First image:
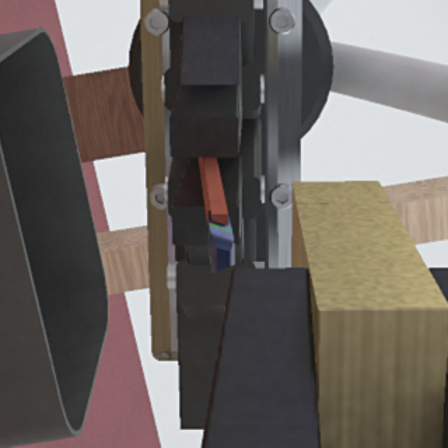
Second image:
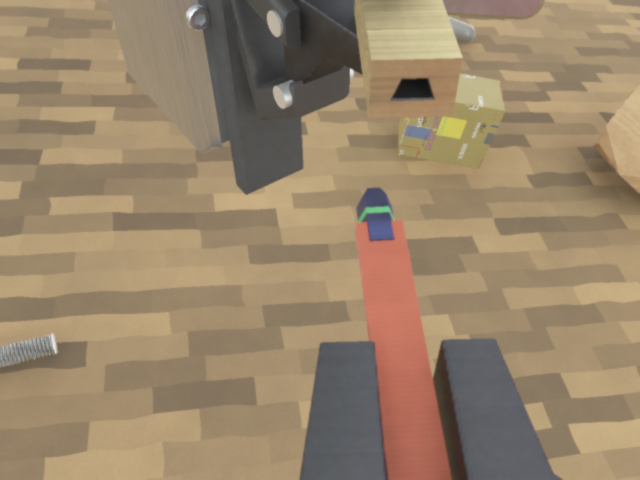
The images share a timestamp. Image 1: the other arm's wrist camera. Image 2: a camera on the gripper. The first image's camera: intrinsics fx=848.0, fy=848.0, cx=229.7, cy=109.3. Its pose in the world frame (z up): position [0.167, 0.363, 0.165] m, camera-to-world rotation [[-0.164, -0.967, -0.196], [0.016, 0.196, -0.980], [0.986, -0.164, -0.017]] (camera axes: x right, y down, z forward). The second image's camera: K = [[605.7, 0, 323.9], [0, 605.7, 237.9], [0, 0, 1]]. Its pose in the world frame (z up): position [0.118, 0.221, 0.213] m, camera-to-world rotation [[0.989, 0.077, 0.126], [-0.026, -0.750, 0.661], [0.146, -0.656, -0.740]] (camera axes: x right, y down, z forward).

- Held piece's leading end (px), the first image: [223, 259]
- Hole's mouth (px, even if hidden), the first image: [334, 234]
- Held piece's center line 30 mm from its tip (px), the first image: [209, 172]
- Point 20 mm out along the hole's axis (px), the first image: [316, 177]
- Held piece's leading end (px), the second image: [373, 191]
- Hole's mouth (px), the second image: [413, 89]
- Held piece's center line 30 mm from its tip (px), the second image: [408, 414]
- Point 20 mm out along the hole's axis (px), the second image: [439, 200]
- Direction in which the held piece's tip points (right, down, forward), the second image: [-0.07, -0.79, 0.61]
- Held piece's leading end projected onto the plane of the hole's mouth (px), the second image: [369, 159]
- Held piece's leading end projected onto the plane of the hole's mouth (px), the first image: [222, 283]

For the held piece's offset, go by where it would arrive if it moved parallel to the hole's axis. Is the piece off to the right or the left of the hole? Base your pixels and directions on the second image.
It's off to the left.

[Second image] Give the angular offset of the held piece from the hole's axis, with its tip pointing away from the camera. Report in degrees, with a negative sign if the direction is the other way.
-5

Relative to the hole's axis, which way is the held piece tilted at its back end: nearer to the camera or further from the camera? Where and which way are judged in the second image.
Further

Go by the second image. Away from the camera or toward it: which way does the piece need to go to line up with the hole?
toward

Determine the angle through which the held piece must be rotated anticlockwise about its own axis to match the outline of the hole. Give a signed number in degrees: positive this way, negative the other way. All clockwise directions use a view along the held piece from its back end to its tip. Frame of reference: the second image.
0

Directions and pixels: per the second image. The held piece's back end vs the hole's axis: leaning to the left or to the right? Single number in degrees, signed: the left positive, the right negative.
-1

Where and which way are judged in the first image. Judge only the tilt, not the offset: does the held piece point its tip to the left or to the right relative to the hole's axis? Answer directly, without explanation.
Right

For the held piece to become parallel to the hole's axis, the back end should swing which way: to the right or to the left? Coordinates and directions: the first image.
Right

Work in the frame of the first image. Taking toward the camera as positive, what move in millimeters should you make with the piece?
3.8 mm

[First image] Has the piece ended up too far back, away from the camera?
Yes

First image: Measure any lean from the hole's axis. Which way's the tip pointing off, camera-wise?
Away from the camera.

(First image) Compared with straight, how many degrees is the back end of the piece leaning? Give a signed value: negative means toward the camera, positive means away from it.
-3°
